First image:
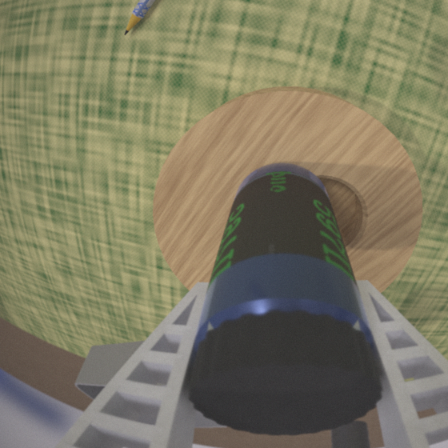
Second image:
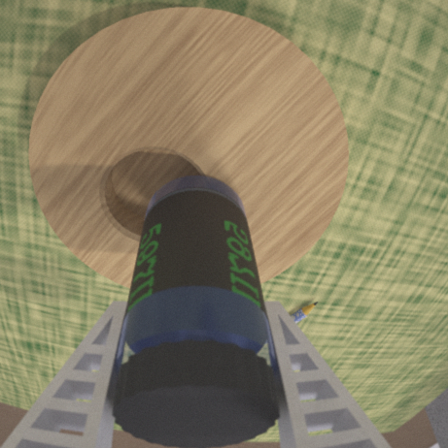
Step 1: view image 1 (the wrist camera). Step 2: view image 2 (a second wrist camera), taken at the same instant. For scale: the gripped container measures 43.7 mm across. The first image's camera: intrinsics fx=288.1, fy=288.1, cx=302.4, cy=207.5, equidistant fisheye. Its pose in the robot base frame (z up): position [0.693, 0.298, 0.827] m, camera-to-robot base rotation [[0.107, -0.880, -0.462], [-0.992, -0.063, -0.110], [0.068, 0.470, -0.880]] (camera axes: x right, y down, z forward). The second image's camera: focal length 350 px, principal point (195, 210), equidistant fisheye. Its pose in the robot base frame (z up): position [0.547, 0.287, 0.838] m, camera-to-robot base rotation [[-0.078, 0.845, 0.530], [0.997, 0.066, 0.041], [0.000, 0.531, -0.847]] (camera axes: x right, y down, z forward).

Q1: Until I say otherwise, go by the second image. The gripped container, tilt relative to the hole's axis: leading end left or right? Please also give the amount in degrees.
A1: 0 degrees
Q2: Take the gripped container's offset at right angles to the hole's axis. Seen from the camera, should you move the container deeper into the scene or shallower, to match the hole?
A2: Shallower
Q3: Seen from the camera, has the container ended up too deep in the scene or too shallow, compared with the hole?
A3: Too deep
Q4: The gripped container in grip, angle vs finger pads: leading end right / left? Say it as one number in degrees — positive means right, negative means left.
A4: 0
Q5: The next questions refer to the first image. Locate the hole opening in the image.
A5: (318, 222)
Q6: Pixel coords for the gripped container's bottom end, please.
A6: (281, 206)
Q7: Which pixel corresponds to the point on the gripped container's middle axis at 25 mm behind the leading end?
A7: (282, 236)
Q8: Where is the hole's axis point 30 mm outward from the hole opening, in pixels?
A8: (327, 261)
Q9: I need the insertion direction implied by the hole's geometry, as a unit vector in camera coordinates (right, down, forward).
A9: [-0.07, -0.47, 0.88]
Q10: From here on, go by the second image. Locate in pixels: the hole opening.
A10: (154, 199)
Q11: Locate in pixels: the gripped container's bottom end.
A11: (195, 217)
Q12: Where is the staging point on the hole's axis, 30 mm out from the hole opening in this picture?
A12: (146, 241)
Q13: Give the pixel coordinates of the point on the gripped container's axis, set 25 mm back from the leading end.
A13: (195, 253)
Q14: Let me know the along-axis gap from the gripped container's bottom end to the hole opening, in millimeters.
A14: 0.2
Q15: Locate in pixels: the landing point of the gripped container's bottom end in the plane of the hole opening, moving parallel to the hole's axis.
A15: (195, 217)
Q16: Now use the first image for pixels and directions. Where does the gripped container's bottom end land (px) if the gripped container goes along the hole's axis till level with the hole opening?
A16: (281, 206)
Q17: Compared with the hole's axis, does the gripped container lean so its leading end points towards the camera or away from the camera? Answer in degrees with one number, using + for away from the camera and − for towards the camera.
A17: 0
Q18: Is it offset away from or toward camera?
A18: Toward
